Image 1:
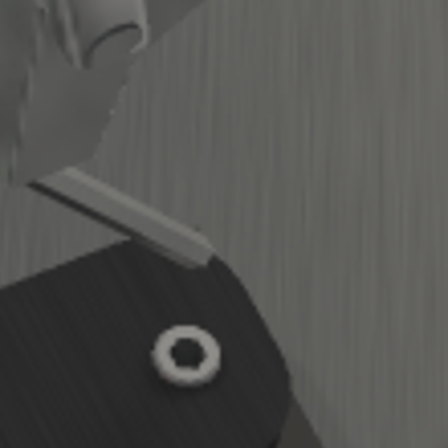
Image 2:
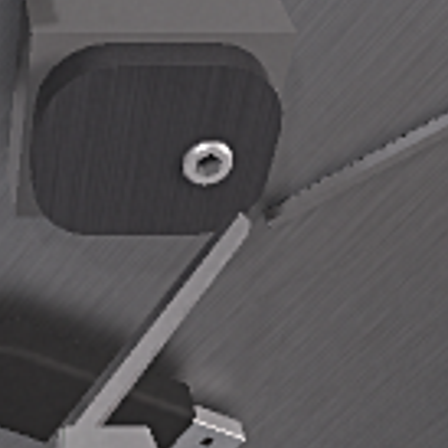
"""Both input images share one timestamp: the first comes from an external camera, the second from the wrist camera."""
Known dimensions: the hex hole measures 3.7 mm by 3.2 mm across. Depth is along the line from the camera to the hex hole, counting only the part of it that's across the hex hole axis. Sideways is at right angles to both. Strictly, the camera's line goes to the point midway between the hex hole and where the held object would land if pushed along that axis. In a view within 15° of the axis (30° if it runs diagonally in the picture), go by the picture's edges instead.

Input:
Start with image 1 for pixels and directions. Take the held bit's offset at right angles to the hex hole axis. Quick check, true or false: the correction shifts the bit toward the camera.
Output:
True
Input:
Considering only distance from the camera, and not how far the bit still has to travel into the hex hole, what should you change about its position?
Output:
Move it closer to the camera
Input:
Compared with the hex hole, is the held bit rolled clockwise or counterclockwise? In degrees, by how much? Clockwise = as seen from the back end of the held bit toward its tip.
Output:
Unclear from this view: somewhere between 14° clockwise and 16° counterclockwise. I'd look again from closer, or from another side.
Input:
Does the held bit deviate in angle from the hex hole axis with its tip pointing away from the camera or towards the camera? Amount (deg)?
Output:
23° away
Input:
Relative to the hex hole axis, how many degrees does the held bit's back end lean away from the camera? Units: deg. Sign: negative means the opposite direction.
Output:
-23
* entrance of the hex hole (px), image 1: [187, 353]
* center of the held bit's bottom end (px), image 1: [198, 252]
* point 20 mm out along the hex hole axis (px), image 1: [215, 254]
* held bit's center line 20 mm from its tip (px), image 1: [108, 207]
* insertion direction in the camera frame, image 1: [0.00, 0.47, 0.88]
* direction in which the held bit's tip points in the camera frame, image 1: [0.51, 0.21, 0.83]
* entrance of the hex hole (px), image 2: [208, 166]
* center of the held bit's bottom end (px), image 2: [239, 223]
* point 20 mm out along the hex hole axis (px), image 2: [241, 259]
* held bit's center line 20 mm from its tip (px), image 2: [170, 311]
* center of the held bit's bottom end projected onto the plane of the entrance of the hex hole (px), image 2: [211, 150]
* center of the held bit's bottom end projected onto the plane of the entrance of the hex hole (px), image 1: [176, 332]
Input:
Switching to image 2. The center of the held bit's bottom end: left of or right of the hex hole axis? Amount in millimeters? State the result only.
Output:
1.1 mm right
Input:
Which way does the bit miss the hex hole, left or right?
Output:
right
